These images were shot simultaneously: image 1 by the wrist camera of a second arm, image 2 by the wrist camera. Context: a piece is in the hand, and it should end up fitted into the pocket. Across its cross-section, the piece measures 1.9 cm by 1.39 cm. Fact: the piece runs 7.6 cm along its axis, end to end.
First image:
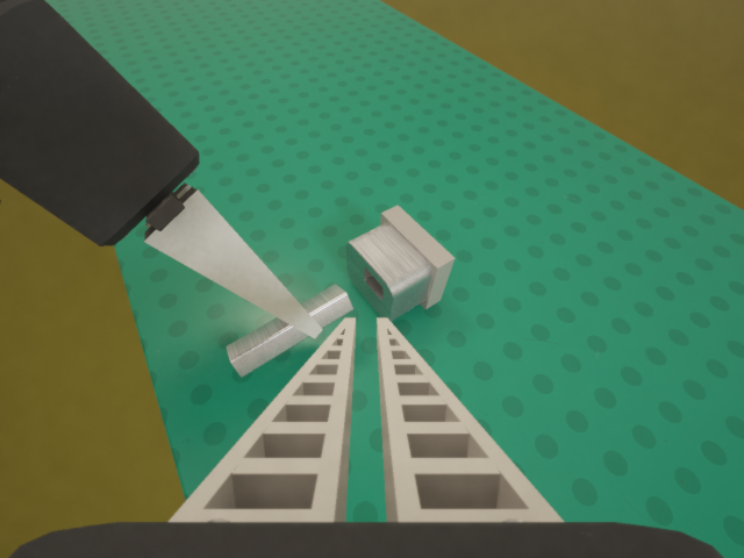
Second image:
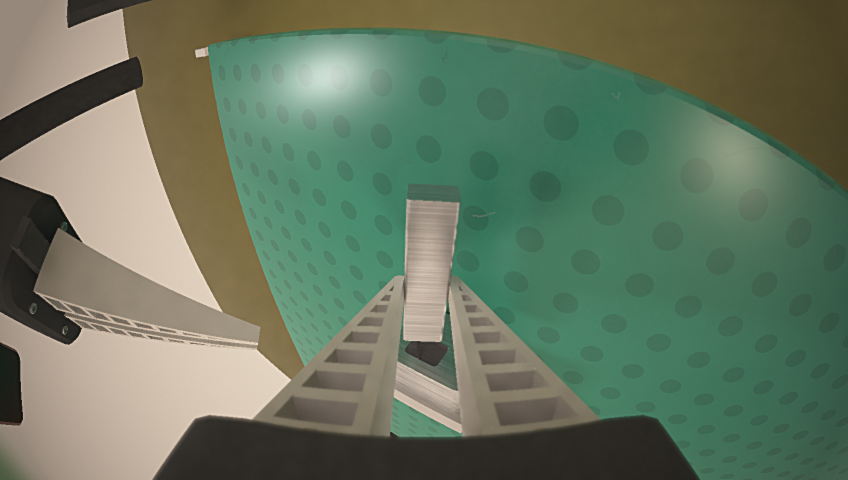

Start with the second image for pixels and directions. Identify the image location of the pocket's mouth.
[426, 349]
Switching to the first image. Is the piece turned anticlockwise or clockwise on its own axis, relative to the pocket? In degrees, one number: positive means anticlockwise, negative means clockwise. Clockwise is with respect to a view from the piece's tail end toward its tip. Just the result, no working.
31
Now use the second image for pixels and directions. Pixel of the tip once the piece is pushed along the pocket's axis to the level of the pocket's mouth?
[423, 354]
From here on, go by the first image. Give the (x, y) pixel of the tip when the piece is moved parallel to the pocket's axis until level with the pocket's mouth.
[373, 279]
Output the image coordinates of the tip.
[344, 296]
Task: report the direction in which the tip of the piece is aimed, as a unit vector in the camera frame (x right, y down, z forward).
[0.83, -0.49, 0.27]
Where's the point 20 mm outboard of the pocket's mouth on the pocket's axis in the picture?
[348, 298]
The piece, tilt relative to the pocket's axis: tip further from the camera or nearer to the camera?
Nearer
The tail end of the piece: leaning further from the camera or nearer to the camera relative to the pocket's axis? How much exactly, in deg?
Further, 4 deg
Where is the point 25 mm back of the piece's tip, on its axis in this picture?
[310, 316]
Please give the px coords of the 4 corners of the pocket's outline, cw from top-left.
[364, 266], [383, 287], [382, 301], [364, 280]
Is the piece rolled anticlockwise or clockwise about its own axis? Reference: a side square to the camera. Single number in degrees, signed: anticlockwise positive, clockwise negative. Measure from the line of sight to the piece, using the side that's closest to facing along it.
-30
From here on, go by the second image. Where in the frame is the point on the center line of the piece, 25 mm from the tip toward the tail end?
[425, 295]
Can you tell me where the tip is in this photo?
[422, 330]
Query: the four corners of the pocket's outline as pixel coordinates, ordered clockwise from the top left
[418, 331], [450, 347], [435, 367], [403, 351]
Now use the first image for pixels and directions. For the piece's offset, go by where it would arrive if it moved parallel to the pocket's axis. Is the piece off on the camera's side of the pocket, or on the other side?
the camera's side
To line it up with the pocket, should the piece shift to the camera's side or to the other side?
the other side
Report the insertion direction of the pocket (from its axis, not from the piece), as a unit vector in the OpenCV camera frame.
[0.82, -0.46, 0.34]
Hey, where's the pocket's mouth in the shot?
[373, 283]
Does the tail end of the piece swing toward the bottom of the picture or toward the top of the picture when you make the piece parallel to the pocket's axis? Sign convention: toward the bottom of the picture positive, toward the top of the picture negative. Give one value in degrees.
-1
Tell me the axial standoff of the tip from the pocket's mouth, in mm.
23 mm
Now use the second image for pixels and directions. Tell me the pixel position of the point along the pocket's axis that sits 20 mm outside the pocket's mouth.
[426, 327]
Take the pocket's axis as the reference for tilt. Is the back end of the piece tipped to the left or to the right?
right
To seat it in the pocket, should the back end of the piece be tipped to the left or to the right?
left
